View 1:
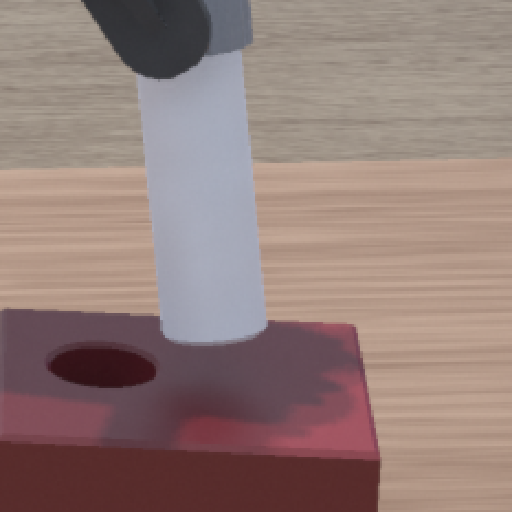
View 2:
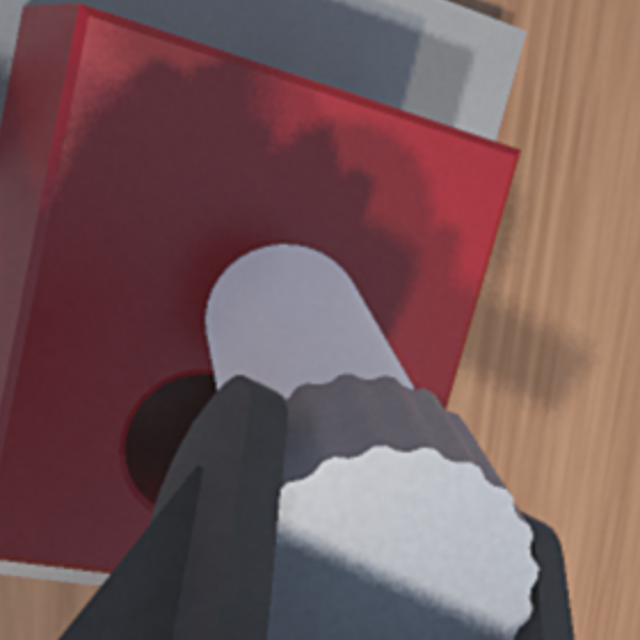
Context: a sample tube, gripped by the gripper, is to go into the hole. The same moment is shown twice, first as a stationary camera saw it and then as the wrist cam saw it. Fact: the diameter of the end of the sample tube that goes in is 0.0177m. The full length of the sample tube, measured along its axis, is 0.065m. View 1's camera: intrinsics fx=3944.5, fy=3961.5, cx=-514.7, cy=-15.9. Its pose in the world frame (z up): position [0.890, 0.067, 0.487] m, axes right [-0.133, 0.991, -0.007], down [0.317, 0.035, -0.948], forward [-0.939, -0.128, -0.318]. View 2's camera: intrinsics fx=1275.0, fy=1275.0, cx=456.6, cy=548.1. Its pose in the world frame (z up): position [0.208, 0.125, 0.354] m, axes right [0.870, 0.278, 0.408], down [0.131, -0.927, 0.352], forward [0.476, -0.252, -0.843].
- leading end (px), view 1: (214, 333)
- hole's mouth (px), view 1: (102, 364)
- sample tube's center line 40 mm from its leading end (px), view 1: (192, 105)
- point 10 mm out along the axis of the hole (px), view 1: (105, 311)
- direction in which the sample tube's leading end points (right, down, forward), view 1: [0.12, 0.98, 0.15]
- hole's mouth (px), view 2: (202, 449)
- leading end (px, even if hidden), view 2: (284, 320)
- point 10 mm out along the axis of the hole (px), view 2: (223, 474)
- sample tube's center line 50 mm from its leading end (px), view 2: (353, 504)
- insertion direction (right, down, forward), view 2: [-0.41, -0.35, 0.84]
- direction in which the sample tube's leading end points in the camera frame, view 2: [-0.23, -0.45, 0.86]
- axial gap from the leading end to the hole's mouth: 8.1 mm
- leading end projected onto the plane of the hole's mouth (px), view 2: (264, 306)
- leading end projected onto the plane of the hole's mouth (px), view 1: (212, 377)
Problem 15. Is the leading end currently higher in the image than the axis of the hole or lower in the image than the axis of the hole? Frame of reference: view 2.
higher
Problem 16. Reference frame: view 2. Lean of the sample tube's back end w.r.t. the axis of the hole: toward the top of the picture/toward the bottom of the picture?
down
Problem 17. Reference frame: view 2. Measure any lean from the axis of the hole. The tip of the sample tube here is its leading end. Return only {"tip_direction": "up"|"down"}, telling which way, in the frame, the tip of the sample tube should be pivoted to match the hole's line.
{"tip_direction": "down"}
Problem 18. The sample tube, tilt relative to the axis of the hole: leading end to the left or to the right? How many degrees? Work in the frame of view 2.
right, 11°
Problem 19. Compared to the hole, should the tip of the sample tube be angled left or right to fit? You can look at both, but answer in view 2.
Left.
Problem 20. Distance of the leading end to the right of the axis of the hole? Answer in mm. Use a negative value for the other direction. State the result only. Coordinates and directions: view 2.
8.8
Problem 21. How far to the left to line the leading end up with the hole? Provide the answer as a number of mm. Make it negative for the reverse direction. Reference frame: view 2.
8.8
